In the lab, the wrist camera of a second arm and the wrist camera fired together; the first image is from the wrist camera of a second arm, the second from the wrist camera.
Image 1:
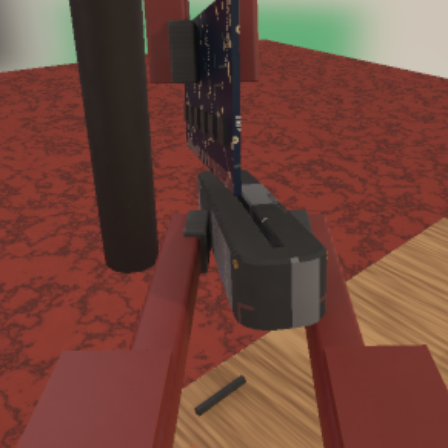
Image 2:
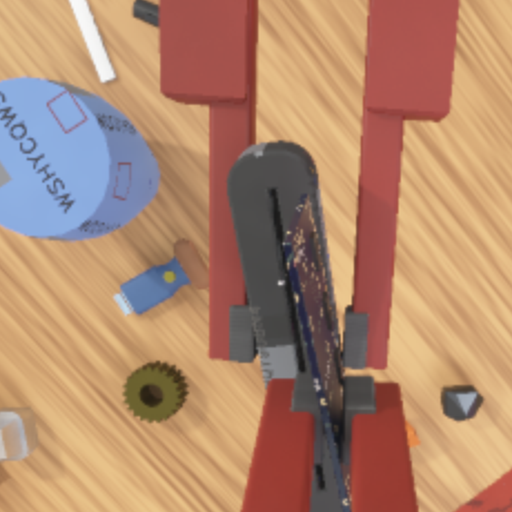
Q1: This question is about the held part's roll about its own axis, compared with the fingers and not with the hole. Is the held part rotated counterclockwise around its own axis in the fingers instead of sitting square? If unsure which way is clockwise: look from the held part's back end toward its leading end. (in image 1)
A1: Yes

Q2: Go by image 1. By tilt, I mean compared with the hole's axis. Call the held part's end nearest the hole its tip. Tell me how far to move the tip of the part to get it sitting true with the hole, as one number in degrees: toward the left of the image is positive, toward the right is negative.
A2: -1.5°

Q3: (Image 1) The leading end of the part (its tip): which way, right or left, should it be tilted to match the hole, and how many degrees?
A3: Right, 1.5°

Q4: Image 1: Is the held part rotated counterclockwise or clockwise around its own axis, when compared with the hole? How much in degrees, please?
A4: Counterclockwise, 3.2 degrees

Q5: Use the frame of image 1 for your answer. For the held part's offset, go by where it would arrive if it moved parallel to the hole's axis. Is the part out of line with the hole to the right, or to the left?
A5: left

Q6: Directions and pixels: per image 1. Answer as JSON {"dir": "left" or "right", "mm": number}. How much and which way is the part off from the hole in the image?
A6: {"dir": "left", "mm": 11}

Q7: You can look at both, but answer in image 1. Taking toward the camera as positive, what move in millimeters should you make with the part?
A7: -2 mm

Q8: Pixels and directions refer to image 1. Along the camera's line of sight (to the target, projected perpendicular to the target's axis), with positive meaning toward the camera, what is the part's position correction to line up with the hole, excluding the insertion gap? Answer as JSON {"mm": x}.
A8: {"mm": -2}
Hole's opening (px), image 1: (245,202)
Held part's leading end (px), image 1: (206,164)
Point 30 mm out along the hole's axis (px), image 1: (241,102)
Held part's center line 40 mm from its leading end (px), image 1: (202,19)
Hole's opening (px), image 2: (299,355)
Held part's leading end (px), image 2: (340,367)
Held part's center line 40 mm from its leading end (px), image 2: (333,448)
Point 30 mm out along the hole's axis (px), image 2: (292,407)
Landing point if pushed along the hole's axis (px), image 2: (340,347)
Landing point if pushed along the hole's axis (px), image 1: (209,205)
